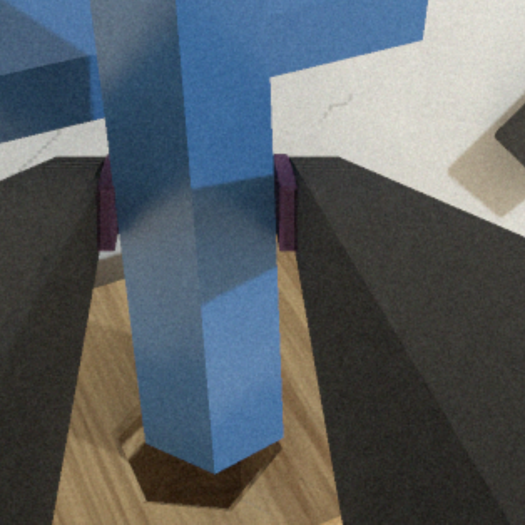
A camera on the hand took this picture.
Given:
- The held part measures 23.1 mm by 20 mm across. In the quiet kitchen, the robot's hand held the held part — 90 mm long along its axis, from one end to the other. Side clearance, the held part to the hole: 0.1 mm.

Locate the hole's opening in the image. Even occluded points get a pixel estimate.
[195, 440]
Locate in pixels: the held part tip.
[213, 408]
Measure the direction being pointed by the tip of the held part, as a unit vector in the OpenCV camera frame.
[0.06, 0.85, 0.53]
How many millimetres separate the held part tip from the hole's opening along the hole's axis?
3.2 mm
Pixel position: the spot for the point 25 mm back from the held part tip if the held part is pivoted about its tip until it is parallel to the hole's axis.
[211, 289]
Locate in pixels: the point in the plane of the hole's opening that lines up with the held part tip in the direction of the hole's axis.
[214, 422]
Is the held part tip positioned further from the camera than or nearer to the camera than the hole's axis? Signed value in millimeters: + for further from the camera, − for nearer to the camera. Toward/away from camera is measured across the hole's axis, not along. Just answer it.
3.1
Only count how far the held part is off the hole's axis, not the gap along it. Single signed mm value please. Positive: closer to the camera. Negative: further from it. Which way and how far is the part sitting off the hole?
-3.1
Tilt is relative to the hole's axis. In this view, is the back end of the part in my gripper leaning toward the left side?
Yes
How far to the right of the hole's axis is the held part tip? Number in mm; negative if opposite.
2.8
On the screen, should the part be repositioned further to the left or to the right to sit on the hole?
It should be repositioned further to the left.
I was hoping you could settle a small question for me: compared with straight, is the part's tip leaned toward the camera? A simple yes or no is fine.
Yes
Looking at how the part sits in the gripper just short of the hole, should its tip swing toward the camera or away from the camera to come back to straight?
Its tip should swing 2.2° away from the camera.
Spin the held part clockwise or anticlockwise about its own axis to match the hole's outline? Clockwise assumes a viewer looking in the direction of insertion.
Anticlockwise
